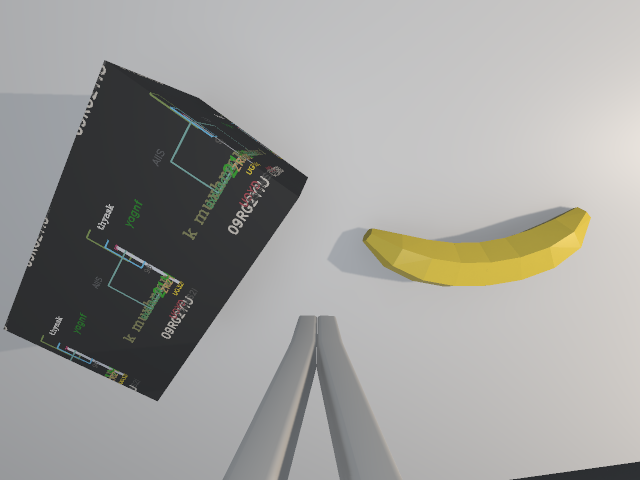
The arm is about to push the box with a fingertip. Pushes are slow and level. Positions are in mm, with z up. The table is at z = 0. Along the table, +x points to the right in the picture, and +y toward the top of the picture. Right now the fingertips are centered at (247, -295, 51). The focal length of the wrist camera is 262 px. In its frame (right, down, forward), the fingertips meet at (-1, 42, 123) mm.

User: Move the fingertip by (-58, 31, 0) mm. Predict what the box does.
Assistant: It slides along with almost no turn.

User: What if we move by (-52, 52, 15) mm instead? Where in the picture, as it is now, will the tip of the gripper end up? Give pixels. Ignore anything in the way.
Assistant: (166, 234)

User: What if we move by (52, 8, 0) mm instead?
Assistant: (430, 316)

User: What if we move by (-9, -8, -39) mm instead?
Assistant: (304, 299)

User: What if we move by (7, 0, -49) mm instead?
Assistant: (329, 280)

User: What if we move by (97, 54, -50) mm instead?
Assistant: (487, 197)

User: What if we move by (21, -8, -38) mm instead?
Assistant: (352, 300)

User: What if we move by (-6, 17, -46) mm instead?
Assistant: (309, 257)
